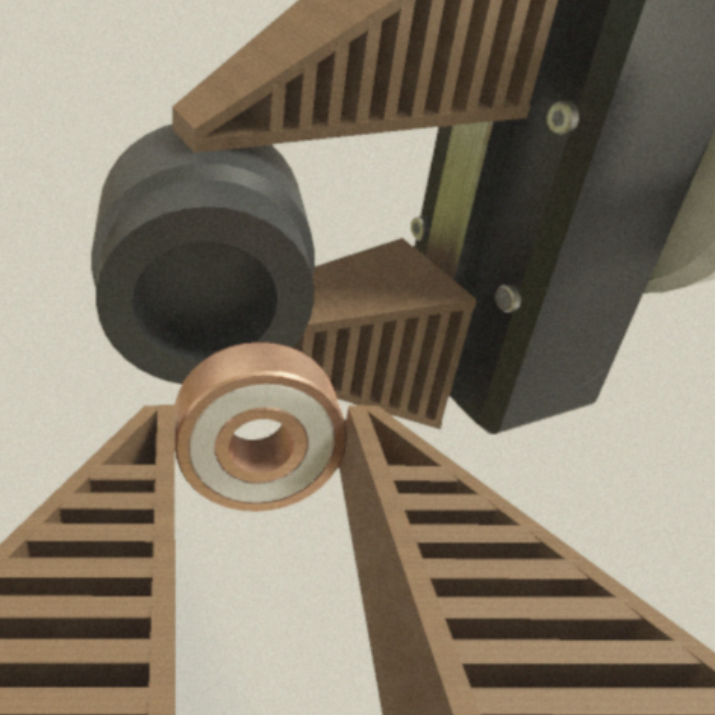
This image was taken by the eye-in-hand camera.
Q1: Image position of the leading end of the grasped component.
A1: [254, 414]
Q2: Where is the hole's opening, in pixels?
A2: [204, 304]
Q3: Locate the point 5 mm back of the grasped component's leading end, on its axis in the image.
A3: [259, 437]
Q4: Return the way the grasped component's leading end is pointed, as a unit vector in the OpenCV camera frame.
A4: [-0.03, -0.48, 0.87]
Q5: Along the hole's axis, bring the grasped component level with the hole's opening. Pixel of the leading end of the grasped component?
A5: [243, 321]
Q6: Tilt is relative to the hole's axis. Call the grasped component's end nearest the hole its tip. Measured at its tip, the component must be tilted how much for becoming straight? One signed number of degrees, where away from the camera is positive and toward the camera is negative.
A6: -9°
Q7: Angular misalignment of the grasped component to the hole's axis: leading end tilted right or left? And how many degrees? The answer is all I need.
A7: 3° left
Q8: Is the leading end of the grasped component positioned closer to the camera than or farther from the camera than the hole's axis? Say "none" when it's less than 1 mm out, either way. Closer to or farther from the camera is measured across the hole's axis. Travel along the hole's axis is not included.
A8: farther
